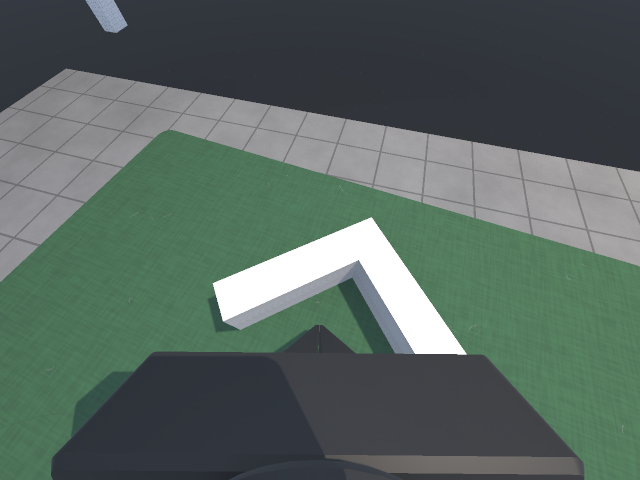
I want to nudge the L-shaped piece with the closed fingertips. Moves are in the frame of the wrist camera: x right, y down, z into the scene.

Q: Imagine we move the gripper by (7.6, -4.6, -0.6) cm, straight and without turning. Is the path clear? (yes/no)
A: no

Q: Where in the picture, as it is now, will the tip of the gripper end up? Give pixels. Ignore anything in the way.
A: (459, 246)
